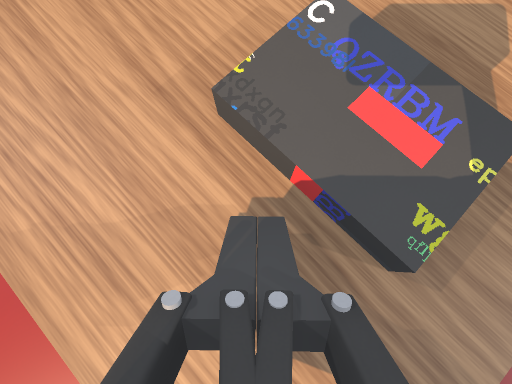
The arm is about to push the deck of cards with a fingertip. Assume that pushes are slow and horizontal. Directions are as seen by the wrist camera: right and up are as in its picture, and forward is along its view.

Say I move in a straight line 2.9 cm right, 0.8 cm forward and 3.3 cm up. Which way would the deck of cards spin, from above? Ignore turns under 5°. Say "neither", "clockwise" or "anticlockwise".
neither

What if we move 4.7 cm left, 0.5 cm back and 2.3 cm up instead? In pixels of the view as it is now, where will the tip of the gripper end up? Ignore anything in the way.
(125, 168)

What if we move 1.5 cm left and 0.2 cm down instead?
(217, 234)
